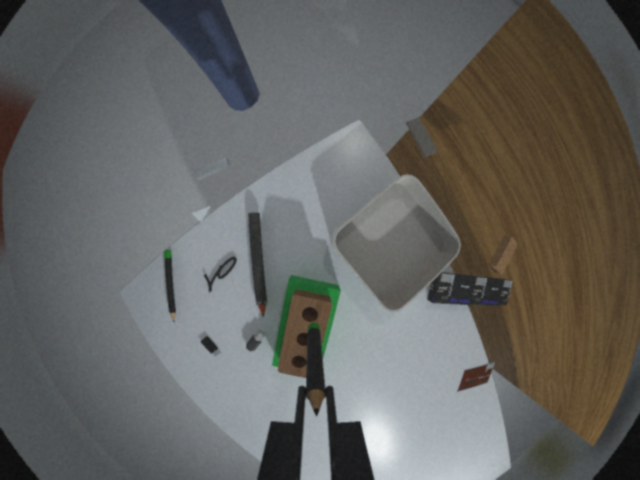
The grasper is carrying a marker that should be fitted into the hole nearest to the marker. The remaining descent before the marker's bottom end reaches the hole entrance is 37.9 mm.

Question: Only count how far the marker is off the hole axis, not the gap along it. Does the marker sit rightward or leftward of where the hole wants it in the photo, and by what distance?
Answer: Rightward, 4.9 mm
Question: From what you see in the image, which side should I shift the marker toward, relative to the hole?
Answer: The left
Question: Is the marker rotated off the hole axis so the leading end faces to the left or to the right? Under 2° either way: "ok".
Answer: ok
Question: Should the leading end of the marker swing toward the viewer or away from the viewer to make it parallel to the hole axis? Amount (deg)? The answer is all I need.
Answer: Away, 3°
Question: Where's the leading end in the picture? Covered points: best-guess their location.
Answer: (313, 327)
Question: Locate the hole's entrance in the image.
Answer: (309, 314)
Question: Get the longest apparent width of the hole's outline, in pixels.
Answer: 16 px
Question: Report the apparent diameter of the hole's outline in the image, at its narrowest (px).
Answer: 15 px
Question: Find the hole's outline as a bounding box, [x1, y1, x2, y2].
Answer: [301, 307, 318, 321]
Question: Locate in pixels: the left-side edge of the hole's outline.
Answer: (301, 314)
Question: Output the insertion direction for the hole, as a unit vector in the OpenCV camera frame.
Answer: [0.00, 0.00, 1.00]
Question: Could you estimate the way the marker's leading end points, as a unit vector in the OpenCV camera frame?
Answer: [-0.02, -0.05, 1.00]
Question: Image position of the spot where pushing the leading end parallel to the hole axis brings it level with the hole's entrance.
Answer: (314, 315)
